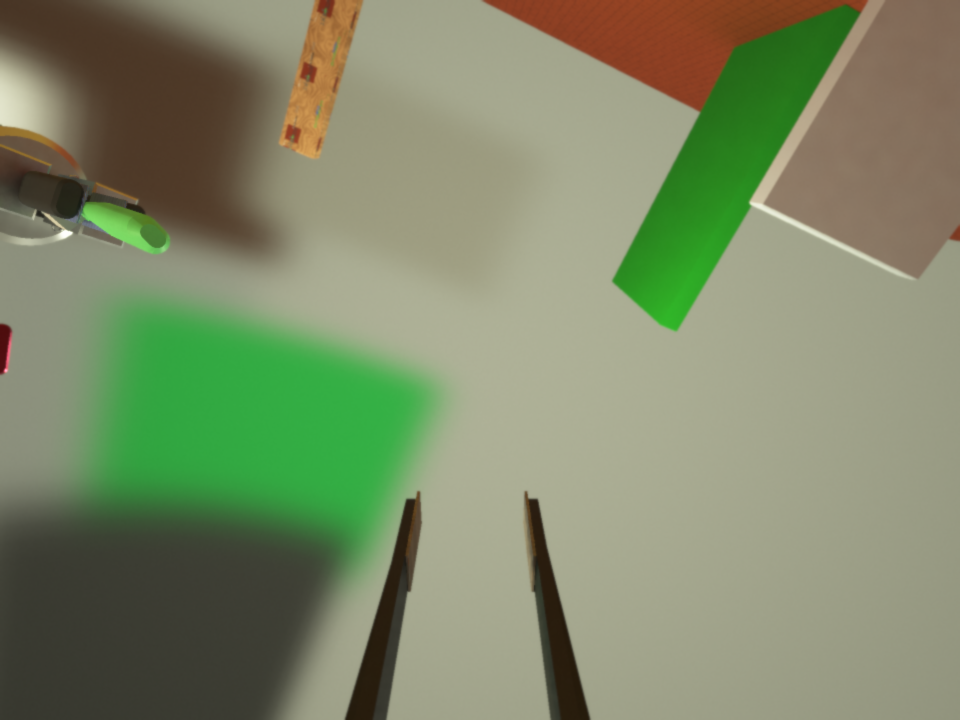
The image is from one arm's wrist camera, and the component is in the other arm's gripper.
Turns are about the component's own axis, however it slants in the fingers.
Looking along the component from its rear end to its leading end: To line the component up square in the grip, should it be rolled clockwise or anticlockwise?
Clockwise
